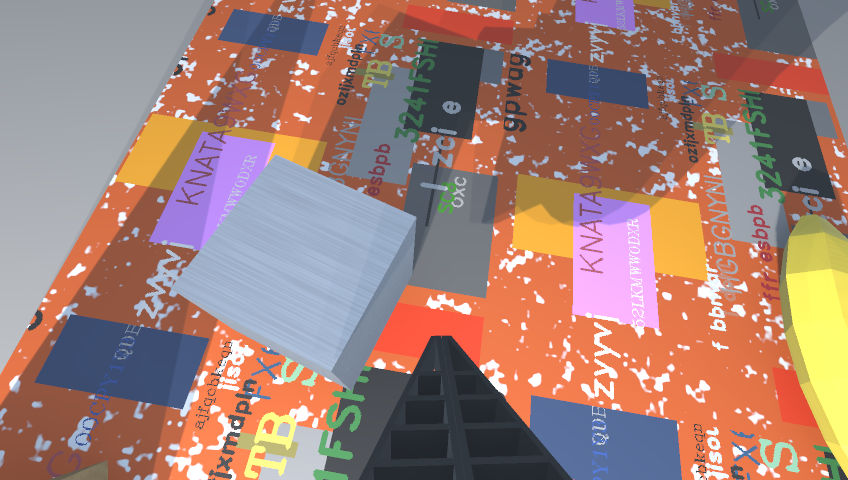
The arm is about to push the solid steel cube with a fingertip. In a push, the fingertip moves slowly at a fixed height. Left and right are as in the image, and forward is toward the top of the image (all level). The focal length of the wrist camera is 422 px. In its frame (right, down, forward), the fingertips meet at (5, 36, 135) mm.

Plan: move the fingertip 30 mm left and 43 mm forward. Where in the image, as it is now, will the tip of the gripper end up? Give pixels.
(355, 230)

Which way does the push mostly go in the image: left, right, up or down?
up

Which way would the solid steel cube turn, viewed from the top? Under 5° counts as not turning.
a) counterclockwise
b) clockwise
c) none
a
